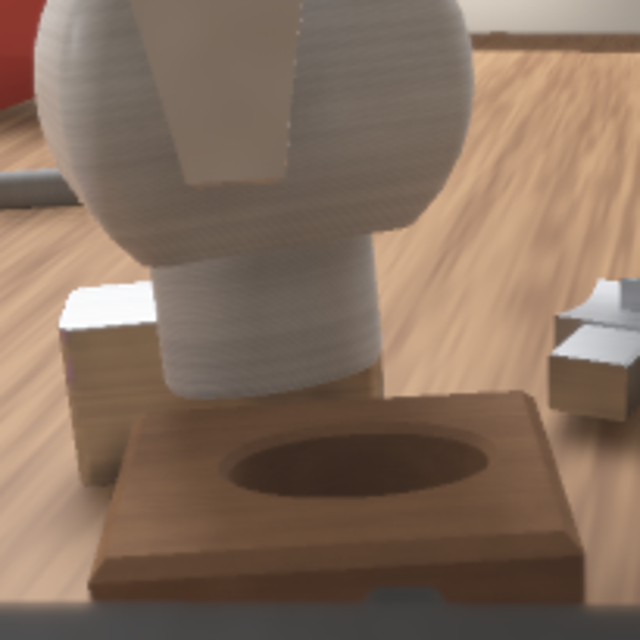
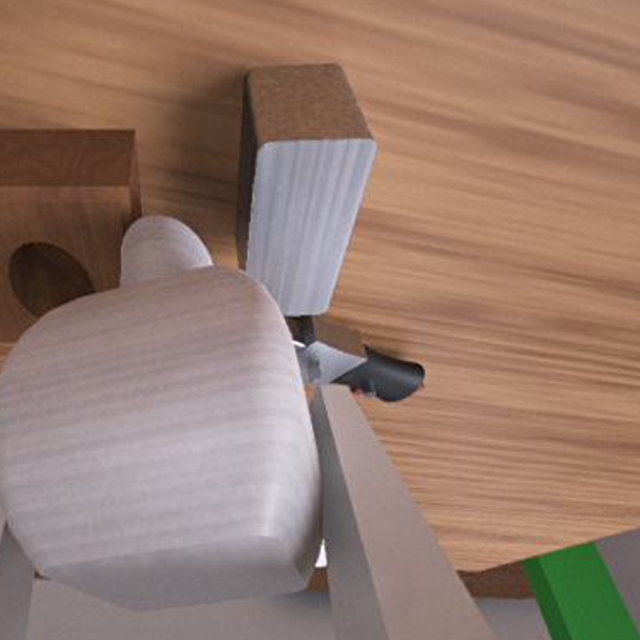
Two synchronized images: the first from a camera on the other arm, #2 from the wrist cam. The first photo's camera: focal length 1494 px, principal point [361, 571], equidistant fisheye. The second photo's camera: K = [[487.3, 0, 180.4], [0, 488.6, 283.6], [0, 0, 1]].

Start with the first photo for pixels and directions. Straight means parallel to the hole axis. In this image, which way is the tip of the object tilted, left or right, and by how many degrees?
Right, 2 degrees
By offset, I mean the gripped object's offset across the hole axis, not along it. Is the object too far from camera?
Yes
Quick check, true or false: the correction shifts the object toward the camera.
True
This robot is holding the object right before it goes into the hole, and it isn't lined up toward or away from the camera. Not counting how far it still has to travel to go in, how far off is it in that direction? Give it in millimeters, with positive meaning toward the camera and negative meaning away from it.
-25 mm
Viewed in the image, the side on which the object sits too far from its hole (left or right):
Left
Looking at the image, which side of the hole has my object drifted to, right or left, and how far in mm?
Left, 9 mm
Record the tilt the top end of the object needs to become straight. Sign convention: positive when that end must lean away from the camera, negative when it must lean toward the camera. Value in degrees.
-4°
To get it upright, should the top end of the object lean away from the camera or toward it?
toward
